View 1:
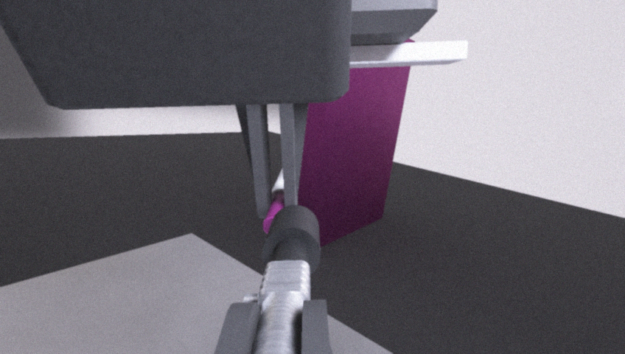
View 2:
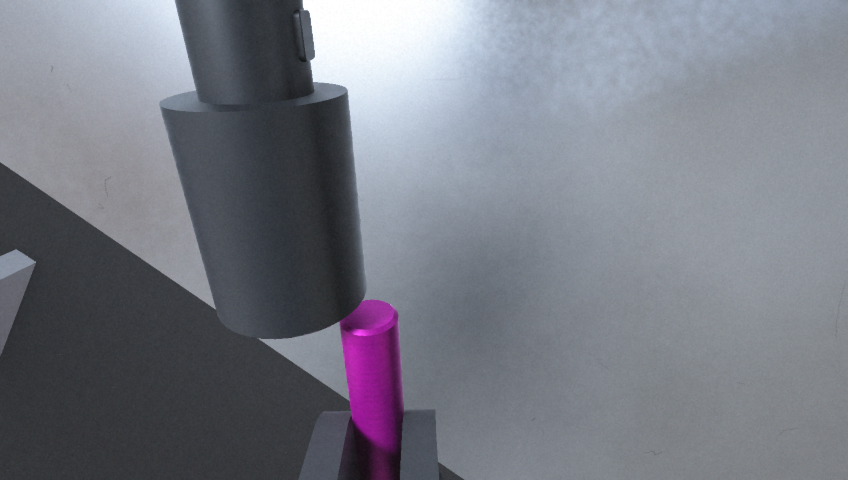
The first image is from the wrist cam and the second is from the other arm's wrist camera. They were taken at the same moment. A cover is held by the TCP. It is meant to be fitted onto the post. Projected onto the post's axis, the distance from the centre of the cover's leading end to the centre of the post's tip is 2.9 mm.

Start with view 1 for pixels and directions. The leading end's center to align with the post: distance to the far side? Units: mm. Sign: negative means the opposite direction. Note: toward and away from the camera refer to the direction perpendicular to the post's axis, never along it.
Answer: 2.3

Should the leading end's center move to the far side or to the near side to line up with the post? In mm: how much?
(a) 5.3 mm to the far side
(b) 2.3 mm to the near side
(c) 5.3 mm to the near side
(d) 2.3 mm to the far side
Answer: d

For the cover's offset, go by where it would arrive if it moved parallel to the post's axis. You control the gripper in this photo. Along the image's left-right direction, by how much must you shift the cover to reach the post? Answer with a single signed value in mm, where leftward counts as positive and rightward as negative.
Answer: +7.2 mm

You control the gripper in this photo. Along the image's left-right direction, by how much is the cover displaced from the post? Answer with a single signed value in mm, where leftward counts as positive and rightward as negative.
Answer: -7.2 mm

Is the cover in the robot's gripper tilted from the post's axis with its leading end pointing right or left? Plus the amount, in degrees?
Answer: 0°
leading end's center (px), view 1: [294, 227]
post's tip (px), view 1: [272, 226]
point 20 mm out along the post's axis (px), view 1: [264, 251]
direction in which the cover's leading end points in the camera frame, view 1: [0.00, -0.22, 0.98]
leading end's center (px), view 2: [294, 295]
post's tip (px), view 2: [368, 313]
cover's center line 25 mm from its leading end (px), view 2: [247, 38]
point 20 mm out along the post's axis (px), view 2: [350, 131]
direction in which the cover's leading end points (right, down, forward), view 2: [0.03, 0.89, 0.46]
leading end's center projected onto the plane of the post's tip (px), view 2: [298, 317]
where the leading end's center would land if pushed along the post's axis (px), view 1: [295, 224]
